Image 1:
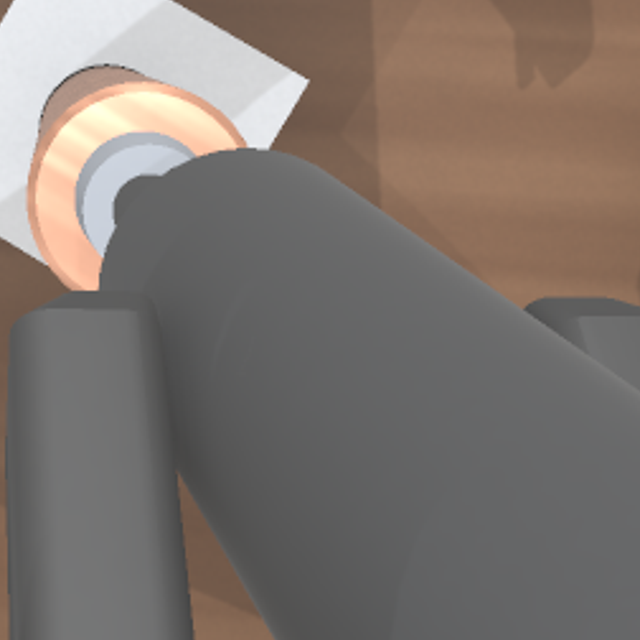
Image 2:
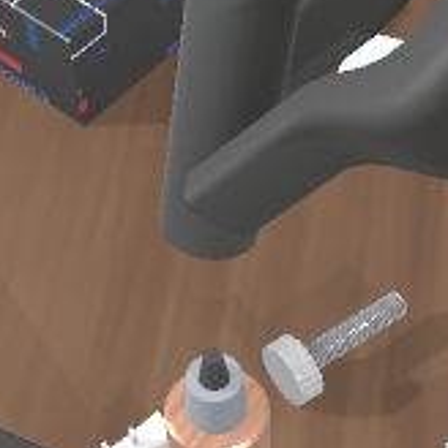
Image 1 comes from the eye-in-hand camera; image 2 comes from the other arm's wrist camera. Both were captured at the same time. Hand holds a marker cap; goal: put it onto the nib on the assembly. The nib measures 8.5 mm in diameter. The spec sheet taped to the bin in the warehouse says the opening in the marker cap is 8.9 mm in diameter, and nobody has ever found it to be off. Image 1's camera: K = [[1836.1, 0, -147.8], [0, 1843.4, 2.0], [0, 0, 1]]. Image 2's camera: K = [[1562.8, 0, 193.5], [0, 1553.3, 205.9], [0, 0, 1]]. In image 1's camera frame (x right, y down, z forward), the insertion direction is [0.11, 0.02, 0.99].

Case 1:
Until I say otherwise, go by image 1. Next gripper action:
Swing the marker cap's rear end 8.4° to the left and 7.8° toward the top of the picture, pivoting on its leading end. Shift the marker cap 2.3 mm to the left and 0.5 mm toward the top of the picture. Then guide it straight on.
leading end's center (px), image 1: [241, 290]
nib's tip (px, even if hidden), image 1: [154, 219]
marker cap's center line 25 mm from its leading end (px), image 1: [463, 533]
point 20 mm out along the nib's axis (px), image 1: [177, 262]
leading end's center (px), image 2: [209, 225]
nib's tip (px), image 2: [212, 356]
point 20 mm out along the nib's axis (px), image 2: [205, 265]
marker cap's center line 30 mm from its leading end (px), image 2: [239, 24]
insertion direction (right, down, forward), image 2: [0.05, 0.62, 0.78]
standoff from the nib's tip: 25.1 mm
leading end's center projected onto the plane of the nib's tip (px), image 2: [218, 341]
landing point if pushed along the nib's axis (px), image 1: [195, 229]
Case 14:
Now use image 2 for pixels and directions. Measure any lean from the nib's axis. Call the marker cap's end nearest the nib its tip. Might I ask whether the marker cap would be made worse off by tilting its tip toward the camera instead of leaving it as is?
Yes
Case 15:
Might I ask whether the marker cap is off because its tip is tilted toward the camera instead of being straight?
Yes
